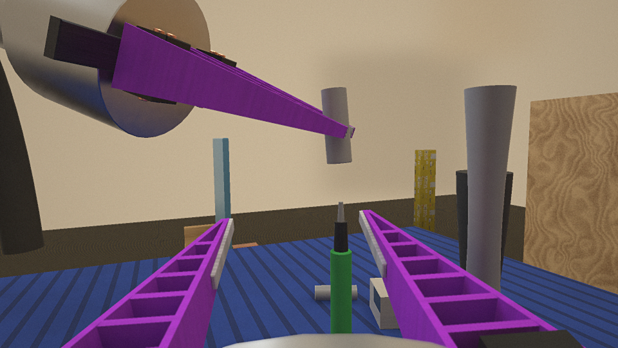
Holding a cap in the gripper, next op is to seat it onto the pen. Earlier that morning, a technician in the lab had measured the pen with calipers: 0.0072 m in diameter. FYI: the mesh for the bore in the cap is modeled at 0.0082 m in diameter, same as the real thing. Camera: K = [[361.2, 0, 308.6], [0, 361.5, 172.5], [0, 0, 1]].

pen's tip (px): (340,201)
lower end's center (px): (339,162)
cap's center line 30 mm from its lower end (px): (334,97)
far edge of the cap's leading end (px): (339,162)
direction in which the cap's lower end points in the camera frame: [0.09, 0.99, 0.08]
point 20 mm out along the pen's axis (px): (340,160)
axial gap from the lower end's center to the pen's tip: 19.4 mm
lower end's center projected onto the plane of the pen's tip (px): (339,204)

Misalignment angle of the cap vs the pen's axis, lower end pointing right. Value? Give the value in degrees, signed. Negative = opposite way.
4.5

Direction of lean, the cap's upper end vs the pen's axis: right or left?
left

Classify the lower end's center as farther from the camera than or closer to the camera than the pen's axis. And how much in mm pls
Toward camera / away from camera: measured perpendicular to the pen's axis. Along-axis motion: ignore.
Unclear from this view: somewhere between 17.0 mm closer and 5.0 mm closer. A closer look or another angle would help.
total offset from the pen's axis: 7.2 mm
